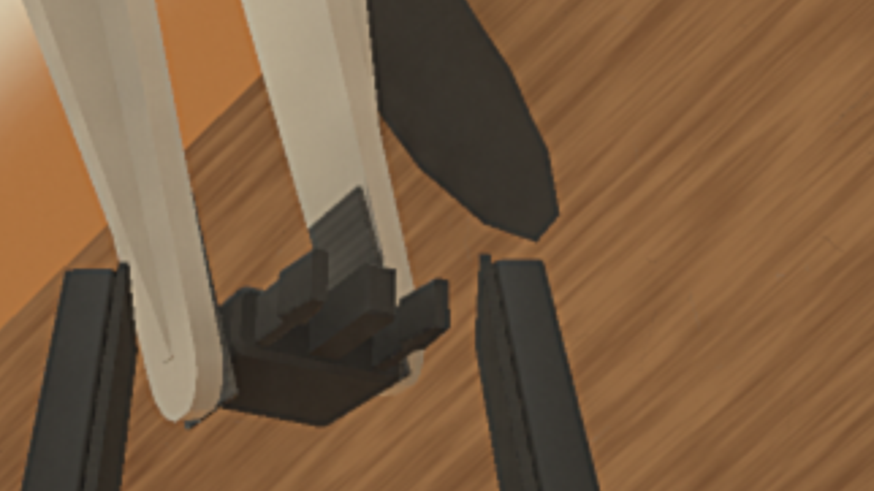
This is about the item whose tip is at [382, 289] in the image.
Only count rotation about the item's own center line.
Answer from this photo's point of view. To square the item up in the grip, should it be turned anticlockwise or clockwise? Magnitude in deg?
Anticlockwise, 17.0°
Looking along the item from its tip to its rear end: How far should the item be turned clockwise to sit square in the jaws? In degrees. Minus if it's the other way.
-17.0
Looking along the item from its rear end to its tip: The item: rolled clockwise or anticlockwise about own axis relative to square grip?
Anticlockwise
